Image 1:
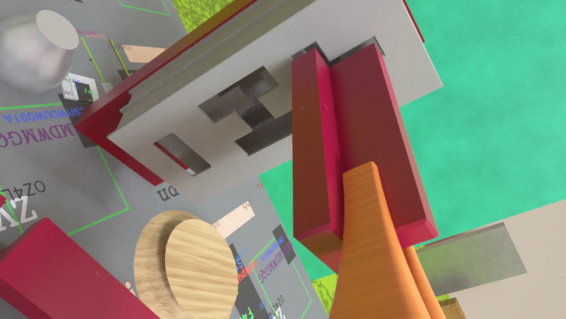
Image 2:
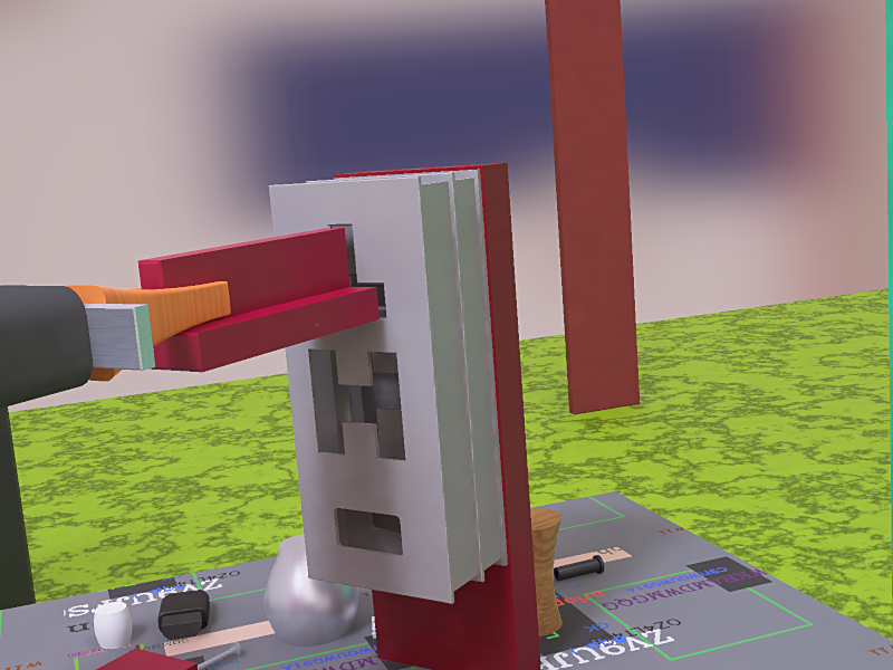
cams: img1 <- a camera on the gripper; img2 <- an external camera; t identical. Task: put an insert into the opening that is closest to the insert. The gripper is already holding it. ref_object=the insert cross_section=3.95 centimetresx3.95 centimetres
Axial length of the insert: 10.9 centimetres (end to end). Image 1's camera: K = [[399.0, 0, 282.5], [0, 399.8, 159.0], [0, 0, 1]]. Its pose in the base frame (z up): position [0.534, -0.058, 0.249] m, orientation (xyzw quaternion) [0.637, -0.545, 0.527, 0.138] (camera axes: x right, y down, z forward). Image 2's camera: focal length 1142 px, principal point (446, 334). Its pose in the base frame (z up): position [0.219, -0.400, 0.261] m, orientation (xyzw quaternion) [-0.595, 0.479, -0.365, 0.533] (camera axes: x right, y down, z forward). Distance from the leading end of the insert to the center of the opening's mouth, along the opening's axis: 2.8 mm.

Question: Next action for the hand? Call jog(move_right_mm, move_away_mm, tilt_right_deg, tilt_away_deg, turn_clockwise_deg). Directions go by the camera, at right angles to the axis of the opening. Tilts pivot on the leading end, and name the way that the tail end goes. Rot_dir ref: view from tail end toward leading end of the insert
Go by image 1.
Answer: jog(0.2, 0.0, 0, 0, 0)
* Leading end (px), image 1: (343, 69)
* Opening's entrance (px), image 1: (343, 66)
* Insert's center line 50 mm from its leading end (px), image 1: (355, 132)
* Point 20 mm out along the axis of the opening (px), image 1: (347, 88)
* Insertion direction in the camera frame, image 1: [0.01, -0.71, 0.71]
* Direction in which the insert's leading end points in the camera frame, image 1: [0.01, -0.71, 0.71]
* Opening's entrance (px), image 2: (344, 272)
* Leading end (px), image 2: (340, 273)
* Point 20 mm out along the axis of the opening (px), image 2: (315, 278)
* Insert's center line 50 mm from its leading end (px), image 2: (263, 290)
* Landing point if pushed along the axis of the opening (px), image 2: (343, 272)
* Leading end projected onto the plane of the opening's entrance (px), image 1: (343, 66)

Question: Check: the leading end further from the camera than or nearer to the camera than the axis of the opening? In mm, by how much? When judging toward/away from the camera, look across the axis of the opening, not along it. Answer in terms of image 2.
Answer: 0 mm
